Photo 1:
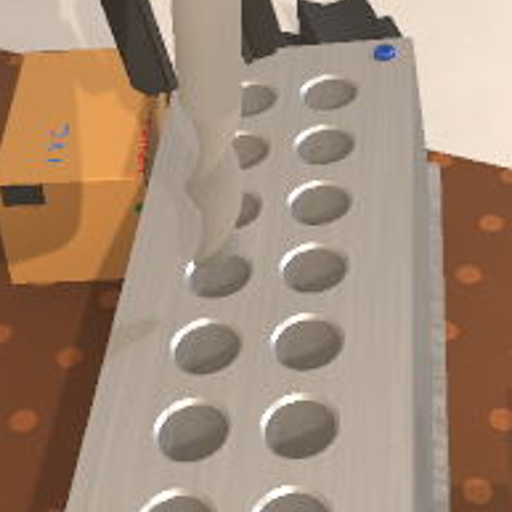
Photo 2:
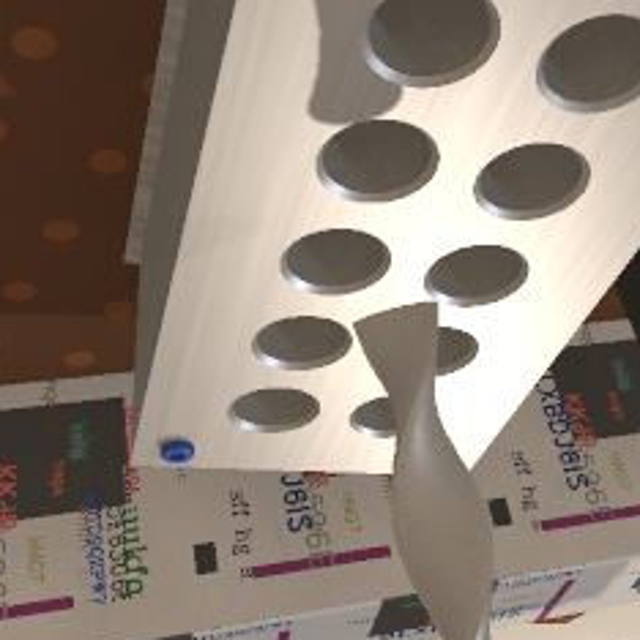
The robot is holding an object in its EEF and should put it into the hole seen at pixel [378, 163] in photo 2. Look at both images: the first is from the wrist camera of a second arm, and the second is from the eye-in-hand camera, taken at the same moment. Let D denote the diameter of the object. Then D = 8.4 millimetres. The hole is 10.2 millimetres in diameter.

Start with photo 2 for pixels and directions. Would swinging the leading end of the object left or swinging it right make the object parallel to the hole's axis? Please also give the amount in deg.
Right, 5°
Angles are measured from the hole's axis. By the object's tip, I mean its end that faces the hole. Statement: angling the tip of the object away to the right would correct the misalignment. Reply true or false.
true
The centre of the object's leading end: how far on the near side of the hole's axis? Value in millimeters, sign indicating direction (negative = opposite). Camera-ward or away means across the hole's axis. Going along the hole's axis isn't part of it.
-8.0
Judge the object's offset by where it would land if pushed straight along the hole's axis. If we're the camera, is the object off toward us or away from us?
away from us
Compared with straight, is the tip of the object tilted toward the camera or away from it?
The tip is tilted 18° toward the camera.
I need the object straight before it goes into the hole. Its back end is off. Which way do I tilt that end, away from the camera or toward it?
Toward the camera.
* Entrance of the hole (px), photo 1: (218, 272)
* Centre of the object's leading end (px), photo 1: (216, 253)
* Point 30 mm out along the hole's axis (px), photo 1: (182, 130)
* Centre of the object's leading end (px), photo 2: (395, 313)
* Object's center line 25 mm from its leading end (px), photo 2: (455, 588)
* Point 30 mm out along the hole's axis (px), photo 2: (414, 454)
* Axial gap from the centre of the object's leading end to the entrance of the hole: 11.5 mm
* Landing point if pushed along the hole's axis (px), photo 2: (383, 217)
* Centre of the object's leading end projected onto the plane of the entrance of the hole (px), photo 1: (229, 305)
